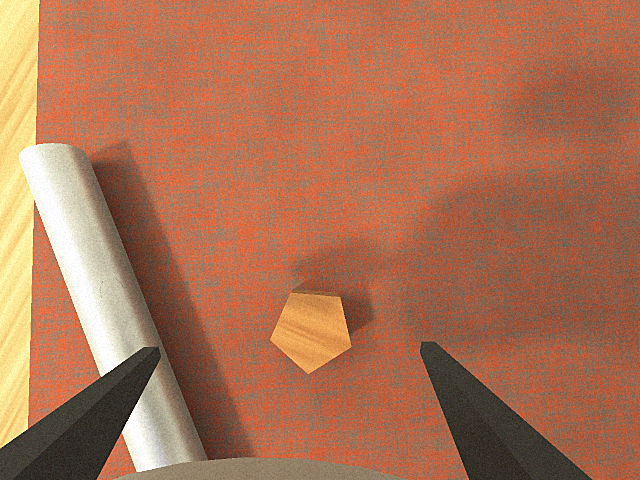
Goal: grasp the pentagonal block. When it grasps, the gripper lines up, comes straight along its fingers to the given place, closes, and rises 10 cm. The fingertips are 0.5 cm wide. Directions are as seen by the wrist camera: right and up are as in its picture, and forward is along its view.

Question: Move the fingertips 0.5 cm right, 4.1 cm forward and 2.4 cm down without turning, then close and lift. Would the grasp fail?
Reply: Yes

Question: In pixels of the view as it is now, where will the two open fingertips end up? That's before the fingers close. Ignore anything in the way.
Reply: (221, 363) and (398, 360)
